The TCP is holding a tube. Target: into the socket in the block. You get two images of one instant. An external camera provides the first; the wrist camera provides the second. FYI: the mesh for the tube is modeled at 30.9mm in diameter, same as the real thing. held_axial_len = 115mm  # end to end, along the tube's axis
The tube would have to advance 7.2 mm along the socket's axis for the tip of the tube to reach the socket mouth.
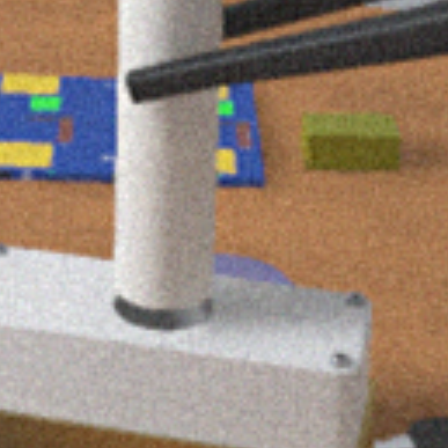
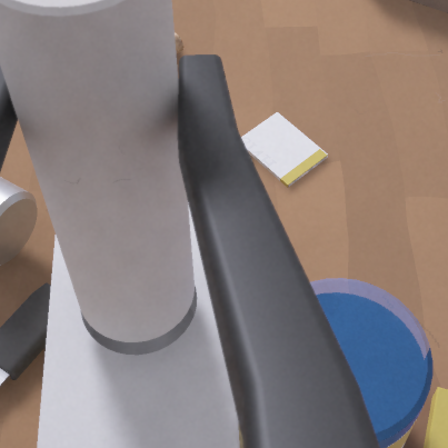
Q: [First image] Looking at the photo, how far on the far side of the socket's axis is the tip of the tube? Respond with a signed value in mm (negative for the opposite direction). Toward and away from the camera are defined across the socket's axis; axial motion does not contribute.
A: 0
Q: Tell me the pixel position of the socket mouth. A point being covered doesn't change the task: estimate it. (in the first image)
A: x=162, y=305
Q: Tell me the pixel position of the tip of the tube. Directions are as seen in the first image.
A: x=163, y=285
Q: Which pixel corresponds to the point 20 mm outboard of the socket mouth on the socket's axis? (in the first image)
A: x=164, y=249
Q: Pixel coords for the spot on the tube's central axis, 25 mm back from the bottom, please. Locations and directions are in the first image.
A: x=165, y=213
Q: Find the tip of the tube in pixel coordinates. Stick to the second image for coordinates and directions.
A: x=136, y=288
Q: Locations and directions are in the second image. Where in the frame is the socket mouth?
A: x=139, y=300
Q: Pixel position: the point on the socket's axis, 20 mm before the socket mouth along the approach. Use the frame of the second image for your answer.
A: x=131, y=264
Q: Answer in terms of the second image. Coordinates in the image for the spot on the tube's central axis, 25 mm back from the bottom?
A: x=126, y=240
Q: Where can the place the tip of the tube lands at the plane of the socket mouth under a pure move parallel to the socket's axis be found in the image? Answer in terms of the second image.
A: x=139, y=301
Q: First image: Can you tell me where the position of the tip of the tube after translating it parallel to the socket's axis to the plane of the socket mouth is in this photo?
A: x=163, y=305
